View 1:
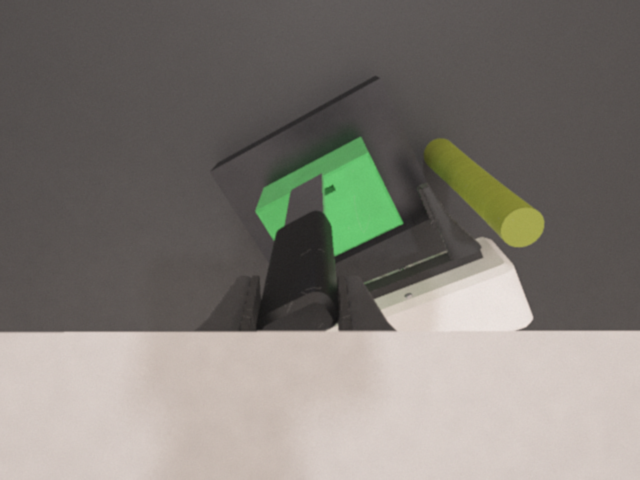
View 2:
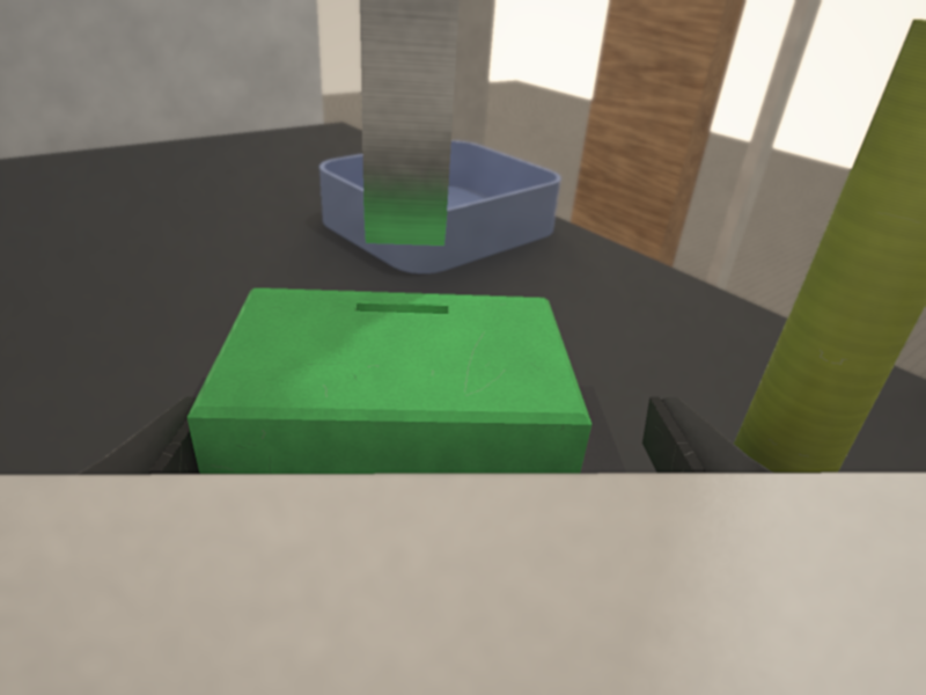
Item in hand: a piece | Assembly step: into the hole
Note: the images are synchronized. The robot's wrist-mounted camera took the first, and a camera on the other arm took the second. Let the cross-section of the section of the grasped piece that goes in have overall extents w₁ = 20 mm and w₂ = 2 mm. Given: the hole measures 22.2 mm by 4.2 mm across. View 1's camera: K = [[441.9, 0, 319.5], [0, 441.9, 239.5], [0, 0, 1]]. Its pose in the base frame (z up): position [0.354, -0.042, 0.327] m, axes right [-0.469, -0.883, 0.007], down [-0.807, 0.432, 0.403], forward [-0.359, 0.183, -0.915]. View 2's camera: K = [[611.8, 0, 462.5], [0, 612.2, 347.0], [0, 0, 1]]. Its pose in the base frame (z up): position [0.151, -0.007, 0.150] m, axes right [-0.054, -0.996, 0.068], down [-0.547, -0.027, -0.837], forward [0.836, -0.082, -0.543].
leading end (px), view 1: (307, 182)
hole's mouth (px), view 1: (317, 195)
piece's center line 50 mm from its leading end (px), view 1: (304, 213)
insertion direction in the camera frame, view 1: [-0.01, -0.40, 0.92]
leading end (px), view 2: (405, 243)
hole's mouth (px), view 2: (402, 307)
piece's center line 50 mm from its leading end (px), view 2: (409, 18)
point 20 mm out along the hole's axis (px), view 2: (403, 230)
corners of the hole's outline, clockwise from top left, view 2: (357, 302), (448, 305), (448, 313), (355, 310)
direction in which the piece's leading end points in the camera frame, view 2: [-0.07, 0.84, 0.54]
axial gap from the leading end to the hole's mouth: 11.0 mm
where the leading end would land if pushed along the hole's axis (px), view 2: (404, 282)
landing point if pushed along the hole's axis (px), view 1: (307, 176)
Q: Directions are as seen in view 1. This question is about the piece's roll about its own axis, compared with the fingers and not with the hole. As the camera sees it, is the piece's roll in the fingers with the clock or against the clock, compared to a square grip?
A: against the clock
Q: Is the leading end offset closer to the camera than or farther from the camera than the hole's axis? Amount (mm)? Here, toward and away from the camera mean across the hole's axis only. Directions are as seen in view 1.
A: closer, 11.5 mm
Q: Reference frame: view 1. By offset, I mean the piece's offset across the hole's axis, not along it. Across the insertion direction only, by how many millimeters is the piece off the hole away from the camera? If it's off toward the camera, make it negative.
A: -11.5 mm
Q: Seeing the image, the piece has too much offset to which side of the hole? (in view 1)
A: The left
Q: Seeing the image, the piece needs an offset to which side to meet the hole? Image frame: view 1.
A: The right
